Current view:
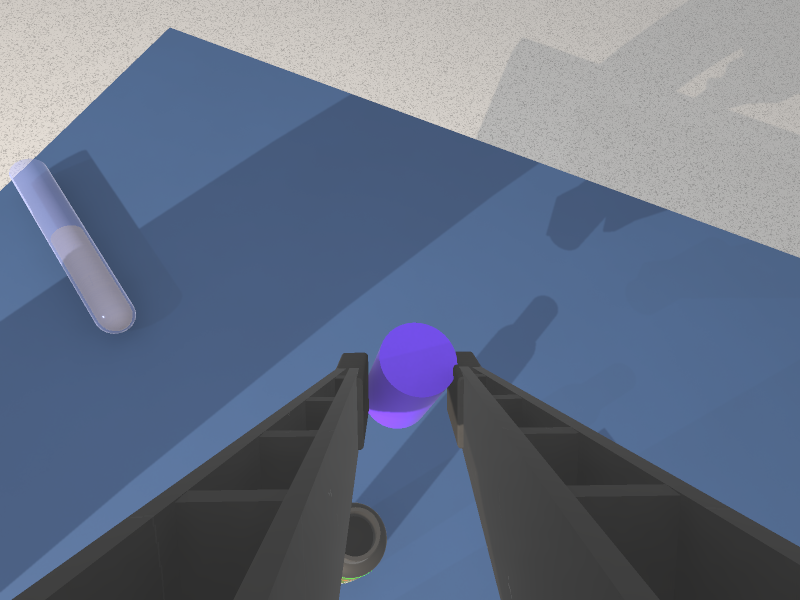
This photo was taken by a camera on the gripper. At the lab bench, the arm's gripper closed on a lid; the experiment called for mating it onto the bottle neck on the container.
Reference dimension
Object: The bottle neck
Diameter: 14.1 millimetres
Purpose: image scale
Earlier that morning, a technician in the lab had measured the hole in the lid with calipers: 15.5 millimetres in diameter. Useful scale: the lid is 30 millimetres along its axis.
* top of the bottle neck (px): (355, 533)
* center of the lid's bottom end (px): (395, 395)
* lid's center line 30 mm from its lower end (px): (418, 359)
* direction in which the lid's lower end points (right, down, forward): [-0.20, 0.46, 0.87]
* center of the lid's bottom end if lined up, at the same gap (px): (357, 530)
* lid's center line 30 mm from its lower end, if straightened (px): (410, 356)
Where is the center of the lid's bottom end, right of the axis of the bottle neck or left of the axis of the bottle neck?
right
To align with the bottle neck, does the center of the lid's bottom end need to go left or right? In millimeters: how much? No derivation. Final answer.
left, 10.1 mm
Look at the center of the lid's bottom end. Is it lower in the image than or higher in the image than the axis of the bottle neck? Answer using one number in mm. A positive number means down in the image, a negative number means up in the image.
-37.9
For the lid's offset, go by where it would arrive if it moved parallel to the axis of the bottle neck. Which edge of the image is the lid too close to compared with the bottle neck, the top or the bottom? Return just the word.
top
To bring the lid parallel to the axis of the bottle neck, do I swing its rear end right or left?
left
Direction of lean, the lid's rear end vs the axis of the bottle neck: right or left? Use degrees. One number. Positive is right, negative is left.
3.8
